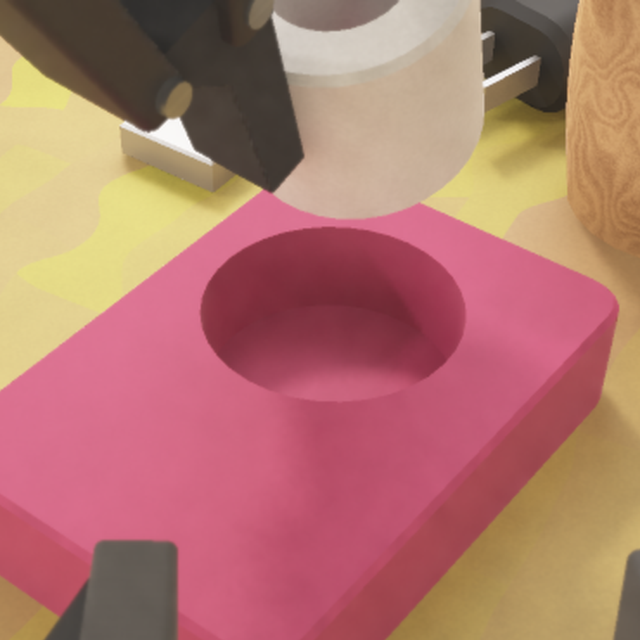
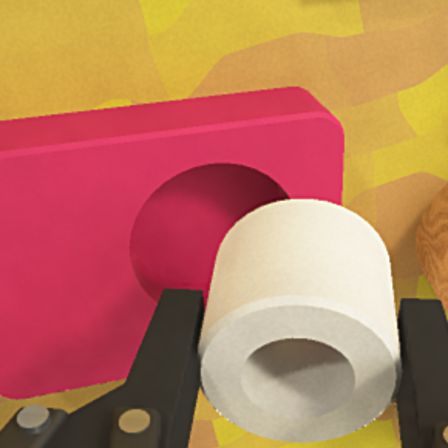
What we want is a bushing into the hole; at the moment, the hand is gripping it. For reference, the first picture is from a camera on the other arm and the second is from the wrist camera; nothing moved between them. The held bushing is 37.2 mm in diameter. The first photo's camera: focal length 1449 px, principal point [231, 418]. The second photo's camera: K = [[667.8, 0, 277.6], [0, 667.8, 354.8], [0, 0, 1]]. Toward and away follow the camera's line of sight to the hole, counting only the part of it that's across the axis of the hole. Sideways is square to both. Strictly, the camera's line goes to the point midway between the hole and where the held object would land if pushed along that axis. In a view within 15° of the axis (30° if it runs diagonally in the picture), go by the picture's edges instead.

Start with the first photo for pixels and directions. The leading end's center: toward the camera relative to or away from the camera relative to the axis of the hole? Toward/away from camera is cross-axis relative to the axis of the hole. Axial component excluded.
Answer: Away
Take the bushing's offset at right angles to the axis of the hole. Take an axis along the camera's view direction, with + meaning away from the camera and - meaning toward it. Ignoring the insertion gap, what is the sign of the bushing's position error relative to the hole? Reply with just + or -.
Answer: +
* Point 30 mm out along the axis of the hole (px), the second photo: [248, 314]
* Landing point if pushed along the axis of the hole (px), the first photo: [354, 255]
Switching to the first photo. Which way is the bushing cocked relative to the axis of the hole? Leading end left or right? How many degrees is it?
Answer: Right, 8°
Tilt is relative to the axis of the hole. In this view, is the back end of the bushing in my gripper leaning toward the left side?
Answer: Yes
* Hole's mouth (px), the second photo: [217, 246]
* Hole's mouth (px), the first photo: [332, 308]
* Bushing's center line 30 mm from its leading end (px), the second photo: [297, 376]
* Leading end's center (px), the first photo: [360, 117]
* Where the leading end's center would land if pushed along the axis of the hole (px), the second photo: [268, 219]
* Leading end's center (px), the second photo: [302, 276]
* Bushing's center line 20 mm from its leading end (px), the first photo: [346, 28]
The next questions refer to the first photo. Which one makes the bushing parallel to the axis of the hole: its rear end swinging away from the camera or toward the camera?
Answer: Away
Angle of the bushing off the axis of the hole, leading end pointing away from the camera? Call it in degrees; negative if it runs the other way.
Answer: 19
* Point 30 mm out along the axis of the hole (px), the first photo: [337, 151]
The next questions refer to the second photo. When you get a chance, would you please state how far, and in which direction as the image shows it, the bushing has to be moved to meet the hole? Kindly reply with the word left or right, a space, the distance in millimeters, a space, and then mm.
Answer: left 14.0 mm
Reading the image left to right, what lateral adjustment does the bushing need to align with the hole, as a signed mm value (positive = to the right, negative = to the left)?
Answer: -14.0 mm
